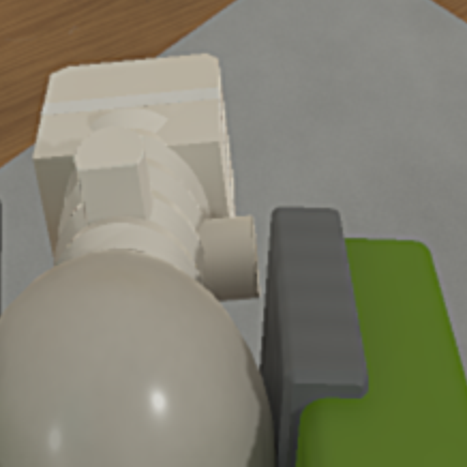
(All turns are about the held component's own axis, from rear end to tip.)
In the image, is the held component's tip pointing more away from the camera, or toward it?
Away
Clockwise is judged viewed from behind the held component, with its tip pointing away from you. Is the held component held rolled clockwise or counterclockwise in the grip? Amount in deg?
Counterclockwise, 9°
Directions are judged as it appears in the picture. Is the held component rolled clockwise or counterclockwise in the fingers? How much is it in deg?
Counterclockwise, 9°
